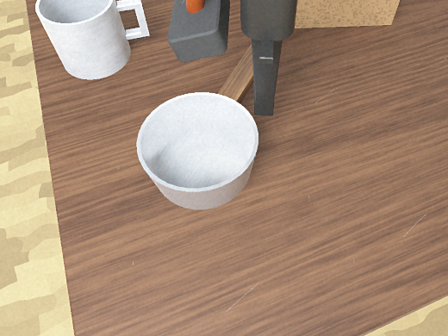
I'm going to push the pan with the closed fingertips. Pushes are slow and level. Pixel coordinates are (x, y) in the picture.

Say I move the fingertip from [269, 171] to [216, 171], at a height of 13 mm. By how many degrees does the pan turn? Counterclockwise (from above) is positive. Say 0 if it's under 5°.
-13
